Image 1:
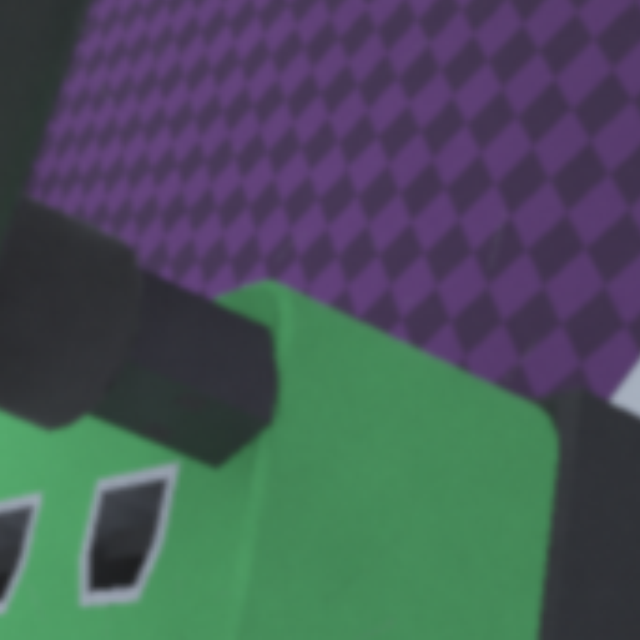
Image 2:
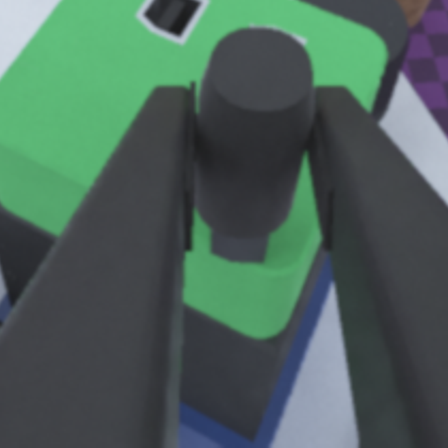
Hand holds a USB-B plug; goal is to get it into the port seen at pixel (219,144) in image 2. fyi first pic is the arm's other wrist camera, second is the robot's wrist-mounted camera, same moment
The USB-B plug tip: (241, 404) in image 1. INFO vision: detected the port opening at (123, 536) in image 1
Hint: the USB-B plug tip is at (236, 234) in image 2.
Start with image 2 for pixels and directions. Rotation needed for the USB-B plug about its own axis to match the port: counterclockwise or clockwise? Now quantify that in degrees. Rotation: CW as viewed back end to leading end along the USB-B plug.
Clockwise, 26°
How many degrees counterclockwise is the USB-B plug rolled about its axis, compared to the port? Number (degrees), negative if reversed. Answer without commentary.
26
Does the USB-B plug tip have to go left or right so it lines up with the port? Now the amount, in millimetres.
Left, 4.0 mm
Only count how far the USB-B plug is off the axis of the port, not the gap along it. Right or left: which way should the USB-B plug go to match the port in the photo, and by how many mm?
Left, 4.0 mm
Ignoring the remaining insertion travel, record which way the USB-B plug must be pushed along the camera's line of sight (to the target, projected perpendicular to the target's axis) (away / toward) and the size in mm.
Away, 13.2 mm
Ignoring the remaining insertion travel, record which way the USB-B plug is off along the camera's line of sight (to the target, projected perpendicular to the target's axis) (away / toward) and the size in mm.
Toward, 13.2 mm
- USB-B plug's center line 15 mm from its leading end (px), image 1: (48, 319)
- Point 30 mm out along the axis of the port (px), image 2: (231, 22)
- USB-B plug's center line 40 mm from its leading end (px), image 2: (260, 70)
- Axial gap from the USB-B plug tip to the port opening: 0.2 mm
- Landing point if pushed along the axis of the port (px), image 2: (236, 234)
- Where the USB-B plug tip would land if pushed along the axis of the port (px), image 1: (242, 405)
